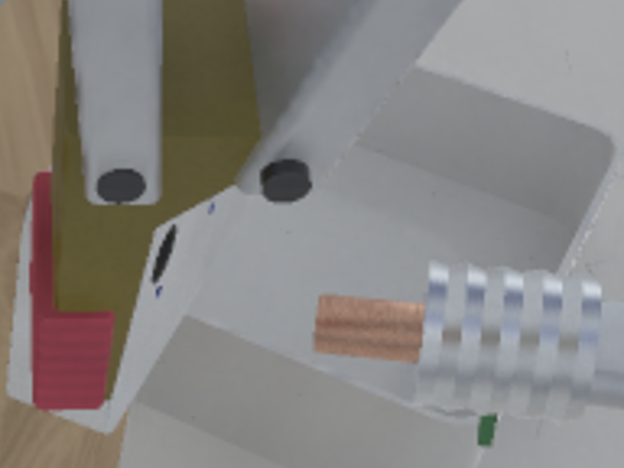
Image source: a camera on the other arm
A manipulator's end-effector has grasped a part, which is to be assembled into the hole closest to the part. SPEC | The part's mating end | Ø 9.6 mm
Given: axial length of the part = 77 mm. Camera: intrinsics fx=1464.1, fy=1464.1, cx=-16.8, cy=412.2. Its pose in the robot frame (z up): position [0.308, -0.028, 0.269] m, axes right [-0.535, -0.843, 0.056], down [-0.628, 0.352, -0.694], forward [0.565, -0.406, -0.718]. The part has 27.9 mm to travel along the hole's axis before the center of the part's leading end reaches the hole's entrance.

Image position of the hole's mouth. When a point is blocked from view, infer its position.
(164, 254)
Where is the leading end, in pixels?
(316, 322)
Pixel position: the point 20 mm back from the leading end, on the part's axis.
(445, 336)
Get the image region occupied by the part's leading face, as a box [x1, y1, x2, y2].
[313, 294, 320, 351]
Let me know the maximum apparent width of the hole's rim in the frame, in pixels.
60
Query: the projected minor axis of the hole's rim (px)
12
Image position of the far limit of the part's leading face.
(317, 323)
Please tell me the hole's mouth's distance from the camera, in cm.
25.0 cm
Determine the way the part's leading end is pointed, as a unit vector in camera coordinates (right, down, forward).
[-0.96, -0.12, 0.25]
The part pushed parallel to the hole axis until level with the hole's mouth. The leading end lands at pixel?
(156, 266)
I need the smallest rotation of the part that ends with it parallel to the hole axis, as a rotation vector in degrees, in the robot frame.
[5, -8, -11]
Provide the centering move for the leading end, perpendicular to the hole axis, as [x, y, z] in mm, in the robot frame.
[1.9, -3.2, -0.2]
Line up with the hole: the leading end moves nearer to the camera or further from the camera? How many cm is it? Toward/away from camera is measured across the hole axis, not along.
Unclear from this view: probably between 0.10 cm further and 1.30 cm further. I'd look again from closer, or from another side.
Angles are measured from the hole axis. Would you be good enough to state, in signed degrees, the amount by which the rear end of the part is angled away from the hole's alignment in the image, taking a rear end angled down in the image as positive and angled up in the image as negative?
-14°
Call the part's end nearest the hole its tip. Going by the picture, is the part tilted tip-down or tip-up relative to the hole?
tip-down
